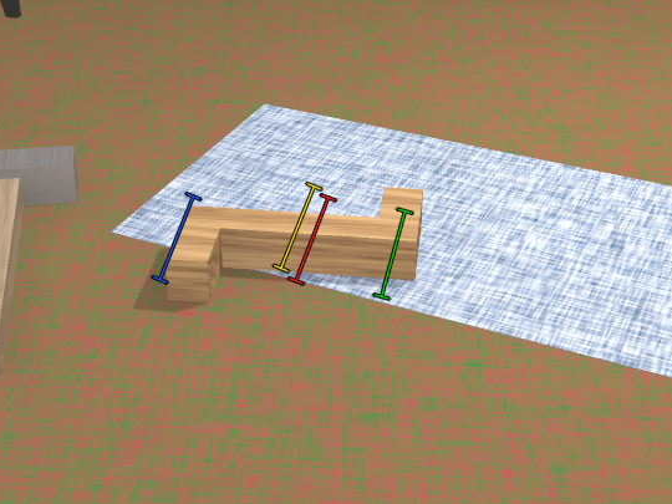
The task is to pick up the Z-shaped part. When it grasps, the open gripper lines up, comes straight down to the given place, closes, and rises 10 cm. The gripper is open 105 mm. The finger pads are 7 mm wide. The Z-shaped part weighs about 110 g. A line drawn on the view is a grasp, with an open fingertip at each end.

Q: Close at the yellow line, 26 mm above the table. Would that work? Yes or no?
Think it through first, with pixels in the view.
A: Open fingertips: (280, 268) and (314, 186)
Way in: clear.
The fingers overlap it by 4 mm from their tips.
Width at the pads: 25 mm
Once gripped, the pads press on it head-on.
Weight: about 110 g
Center of mass: (300, 242), 2 mm horizontally from the middle of where it's gripped
The pads can hold that.
Answer: Yes
